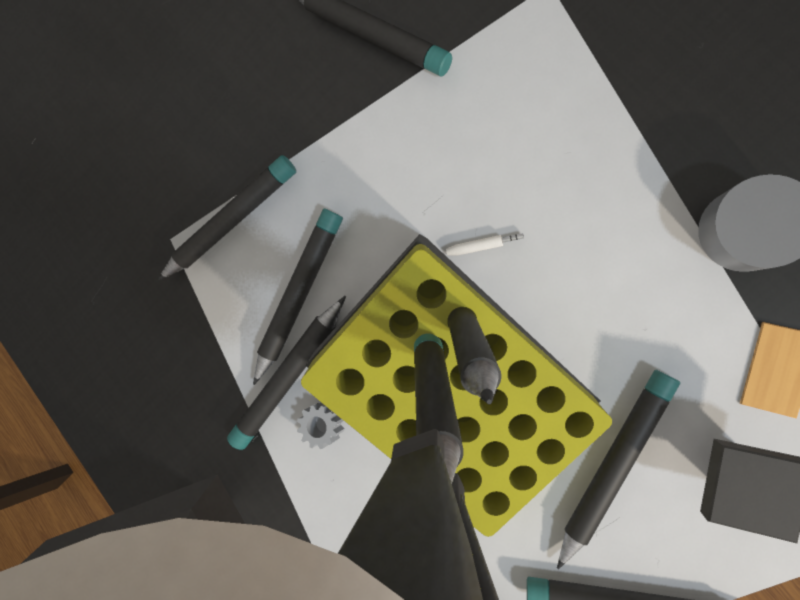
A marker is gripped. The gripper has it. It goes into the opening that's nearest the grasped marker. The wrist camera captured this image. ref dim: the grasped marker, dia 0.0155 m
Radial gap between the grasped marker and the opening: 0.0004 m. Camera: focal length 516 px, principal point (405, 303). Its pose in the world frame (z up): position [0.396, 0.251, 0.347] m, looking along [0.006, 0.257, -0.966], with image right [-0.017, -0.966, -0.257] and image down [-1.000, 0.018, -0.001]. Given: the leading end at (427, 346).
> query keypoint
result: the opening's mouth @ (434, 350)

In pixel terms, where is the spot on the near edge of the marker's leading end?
(427, 334)

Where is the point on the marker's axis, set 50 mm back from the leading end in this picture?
(432, 381)

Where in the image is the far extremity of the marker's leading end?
(428, 358)

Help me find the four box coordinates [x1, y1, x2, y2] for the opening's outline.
[419, 336, 448, 364]

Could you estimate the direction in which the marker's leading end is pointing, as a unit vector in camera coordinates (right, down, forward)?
[0.01, -0.23, 0.97]

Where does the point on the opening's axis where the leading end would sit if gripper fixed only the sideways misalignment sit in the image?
(434, 352)

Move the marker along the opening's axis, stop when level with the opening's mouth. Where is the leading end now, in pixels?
(427, 345)

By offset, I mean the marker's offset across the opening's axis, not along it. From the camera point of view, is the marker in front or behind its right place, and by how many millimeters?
In front, 3 mm

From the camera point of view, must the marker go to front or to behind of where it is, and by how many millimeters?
To behind, 3 mm

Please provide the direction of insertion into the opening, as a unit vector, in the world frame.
[0.22, 0.22, -0.95]

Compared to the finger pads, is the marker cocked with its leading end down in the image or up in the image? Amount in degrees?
Up, 1°

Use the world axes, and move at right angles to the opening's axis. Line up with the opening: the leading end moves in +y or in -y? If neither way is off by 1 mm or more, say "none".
-y

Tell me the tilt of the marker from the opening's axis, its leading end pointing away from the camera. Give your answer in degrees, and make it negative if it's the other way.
-1

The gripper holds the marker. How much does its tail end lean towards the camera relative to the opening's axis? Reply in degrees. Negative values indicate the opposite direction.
-1
